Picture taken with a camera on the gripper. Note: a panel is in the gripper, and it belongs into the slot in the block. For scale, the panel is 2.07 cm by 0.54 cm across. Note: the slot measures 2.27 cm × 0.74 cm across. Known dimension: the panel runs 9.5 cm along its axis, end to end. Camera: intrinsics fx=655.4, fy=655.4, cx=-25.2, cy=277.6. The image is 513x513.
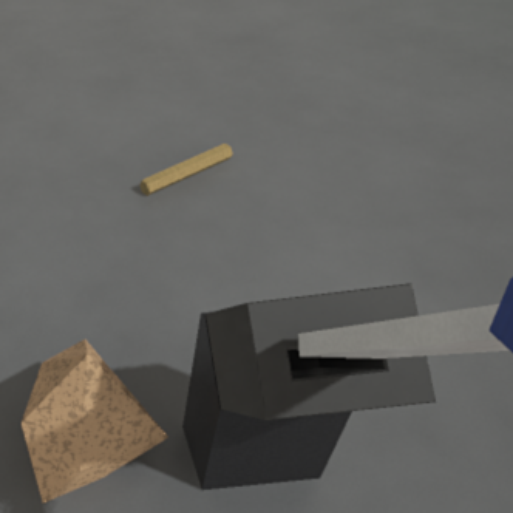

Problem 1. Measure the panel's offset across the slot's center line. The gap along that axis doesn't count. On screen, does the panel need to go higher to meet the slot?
No
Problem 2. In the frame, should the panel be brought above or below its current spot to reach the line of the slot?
Below
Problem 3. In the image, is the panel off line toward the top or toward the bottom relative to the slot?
Toward the top
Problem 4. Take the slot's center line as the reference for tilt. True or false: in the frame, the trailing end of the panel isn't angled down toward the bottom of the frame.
True
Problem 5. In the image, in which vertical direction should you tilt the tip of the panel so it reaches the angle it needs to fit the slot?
Up
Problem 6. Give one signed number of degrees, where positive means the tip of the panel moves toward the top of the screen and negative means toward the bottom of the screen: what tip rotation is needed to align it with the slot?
2.0
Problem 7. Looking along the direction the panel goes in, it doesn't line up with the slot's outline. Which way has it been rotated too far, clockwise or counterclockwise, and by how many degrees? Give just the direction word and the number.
clockwise 8.2
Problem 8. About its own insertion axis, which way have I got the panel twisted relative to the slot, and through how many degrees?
Clockwise, through 8.2 degrees.
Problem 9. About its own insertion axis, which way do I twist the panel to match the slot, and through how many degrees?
Counterclockwise, through 8.2 degrees.
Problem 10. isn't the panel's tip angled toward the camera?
yes
